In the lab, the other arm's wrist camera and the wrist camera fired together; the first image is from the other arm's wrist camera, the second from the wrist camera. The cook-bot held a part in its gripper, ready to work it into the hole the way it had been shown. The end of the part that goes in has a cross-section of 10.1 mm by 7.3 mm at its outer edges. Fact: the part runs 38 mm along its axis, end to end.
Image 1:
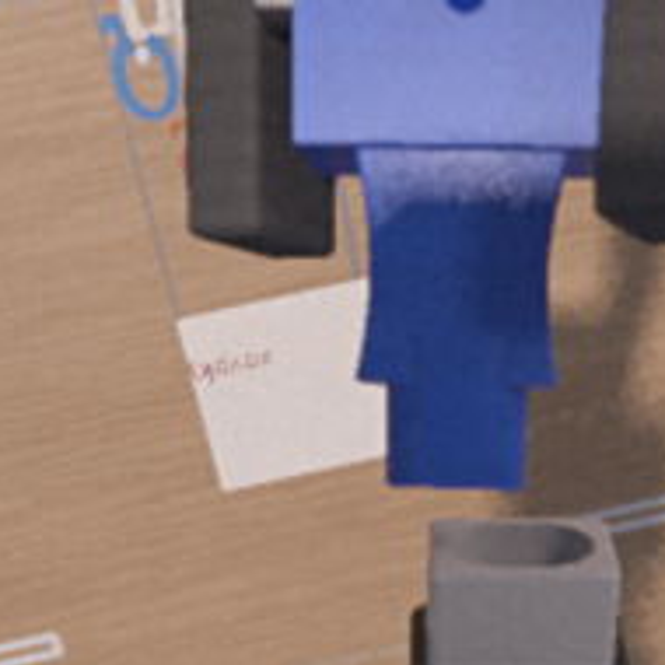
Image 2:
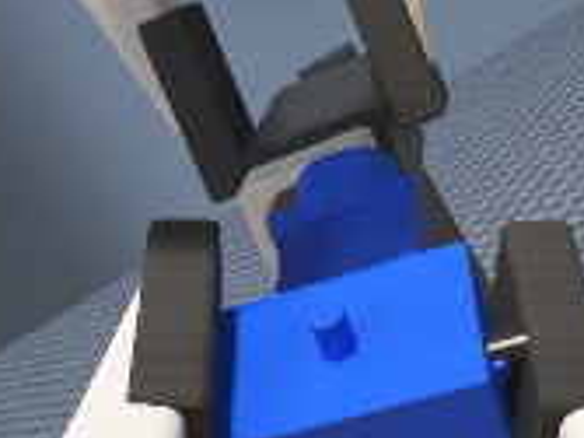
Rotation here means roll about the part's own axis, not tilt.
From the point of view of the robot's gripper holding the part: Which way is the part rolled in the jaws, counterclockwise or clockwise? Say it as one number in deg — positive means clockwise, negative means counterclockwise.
-21
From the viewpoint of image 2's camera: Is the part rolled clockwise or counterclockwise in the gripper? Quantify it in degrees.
counterclockwise, 21°
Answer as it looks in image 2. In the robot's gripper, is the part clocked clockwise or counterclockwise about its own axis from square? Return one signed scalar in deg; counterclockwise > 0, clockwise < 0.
21
